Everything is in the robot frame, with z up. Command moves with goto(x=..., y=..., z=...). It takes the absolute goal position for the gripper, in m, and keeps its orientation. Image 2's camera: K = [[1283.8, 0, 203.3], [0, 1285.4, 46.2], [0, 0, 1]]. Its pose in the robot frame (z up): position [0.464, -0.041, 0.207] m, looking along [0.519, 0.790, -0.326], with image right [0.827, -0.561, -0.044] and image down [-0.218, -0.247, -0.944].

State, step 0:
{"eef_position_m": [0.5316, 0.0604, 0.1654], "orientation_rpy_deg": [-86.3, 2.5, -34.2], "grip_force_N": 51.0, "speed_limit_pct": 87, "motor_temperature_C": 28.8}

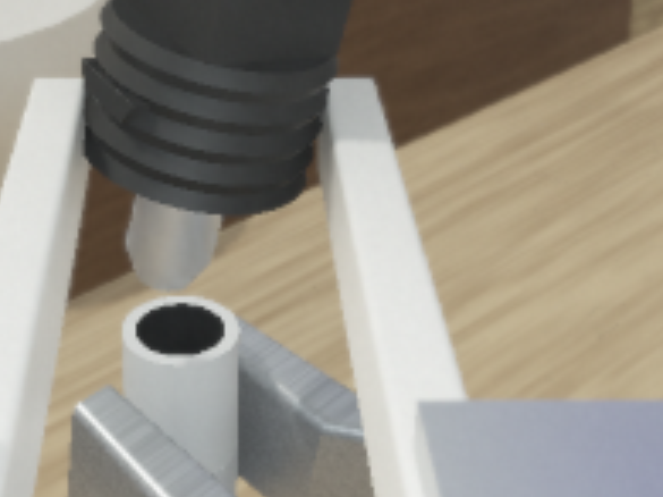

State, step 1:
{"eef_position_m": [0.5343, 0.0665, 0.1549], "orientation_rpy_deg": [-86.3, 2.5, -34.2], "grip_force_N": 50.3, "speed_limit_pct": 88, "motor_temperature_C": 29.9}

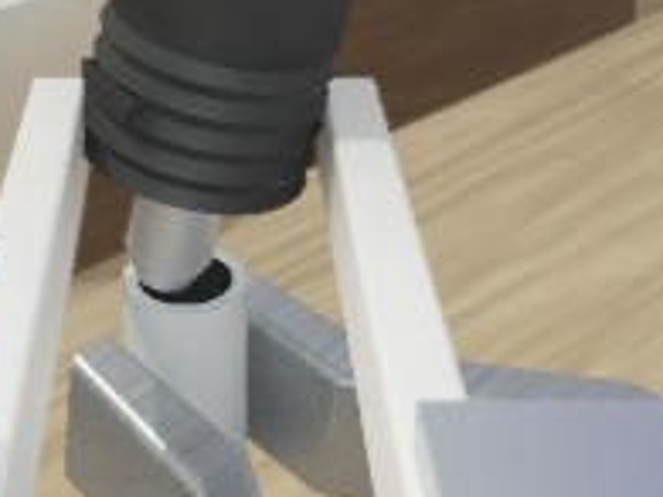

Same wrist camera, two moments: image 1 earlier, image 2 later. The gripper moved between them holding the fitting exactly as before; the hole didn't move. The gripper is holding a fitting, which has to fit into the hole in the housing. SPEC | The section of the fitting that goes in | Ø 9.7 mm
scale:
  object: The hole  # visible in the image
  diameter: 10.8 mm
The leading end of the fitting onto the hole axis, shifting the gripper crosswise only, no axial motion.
goto(x=0.5373, y=0.0665, z=0.1549)
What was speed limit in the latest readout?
88%
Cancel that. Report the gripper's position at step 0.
[0.5316, 0.0604, 0.1654]
